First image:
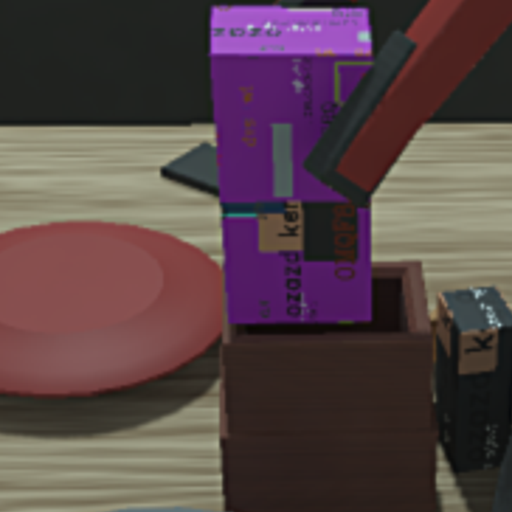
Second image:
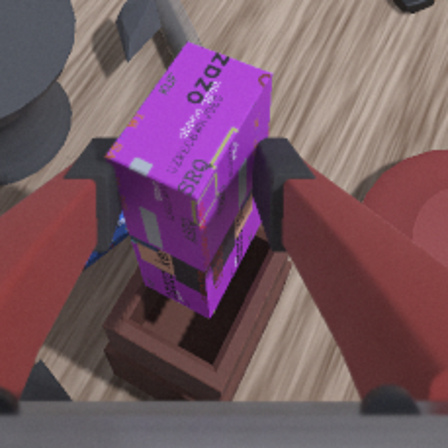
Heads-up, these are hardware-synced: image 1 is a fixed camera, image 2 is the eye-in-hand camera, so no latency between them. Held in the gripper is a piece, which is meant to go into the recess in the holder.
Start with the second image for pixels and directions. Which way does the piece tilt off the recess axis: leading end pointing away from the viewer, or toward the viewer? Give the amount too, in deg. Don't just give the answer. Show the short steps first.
Leading end at [205, 251]
50 mm back along its center line: [198, 175]
If it were straight, that would be at [209, 181]
The difference has a component of 5.9 px away from the viewer
At about 3.36 px/mm, that's 5.9 / 3.36 = 1.8 mm
Its upper end leans asin(1.8 / 50) = 2° that way, so its leading end points toward the viewer
Final answer: toward, 2°
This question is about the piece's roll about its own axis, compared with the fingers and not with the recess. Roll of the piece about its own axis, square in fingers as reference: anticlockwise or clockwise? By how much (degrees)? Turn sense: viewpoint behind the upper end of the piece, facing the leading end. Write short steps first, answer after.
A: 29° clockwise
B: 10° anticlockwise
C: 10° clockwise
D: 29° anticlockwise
Across its leading end, its midline runs from [175, 236] to [236, 266]
Square in the fingers, that would run from [171, 252] to [240, 250]
So it's rolled about 29° clockwise
Final answer: A
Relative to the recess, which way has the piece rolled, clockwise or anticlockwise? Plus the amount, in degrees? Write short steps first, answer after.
Across its leading end, its midline runs from [175, 236] to [236, 266]
Matched to the recess, that would run from [175, 237] to [236, 266]
So it's rolled about 1° clockwise
Final answer: clockwise, 1°
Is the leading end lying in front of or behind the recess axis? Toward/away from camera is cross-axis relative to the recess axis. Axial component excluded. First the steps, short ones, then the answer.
The second image: leading end at [205, 251], recess at [203, 277]
The first image: leading end at [299, 297], recess at [325, 300]
Let g be the gap along the axis, d the offset away from the second image's camera, and s the offset to the right in the second image
s ≈ 0.3 mm
In the second image it looks 8.4 mm out along the axis: 0.32 g + 0.95 d = 8.4
In the first image it looks 0.8 mm out along the axis: 0.85 g - 0.24 d + 0.48 s = 0.8
Solving: g = 3.0 mm, d = 7.8 mm
Final answer: behind
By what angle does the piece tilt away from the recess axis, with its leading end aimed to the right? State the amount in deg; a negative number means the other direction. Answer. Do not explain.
4
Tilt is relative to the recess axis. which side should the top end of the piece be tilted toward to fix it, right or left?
right
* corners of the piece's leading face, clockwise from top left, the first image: [230, 273], [365, 272], [369, 321], [229, 323]
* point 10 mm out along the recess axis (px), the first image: [325, 268]
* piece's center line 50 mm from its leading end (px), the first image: [294, 136]
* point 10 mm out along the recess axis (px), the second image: [203, 267]
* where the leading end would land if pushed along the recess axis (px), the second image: [205, 254]
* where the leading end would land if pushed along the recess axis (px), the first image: [299, 306]
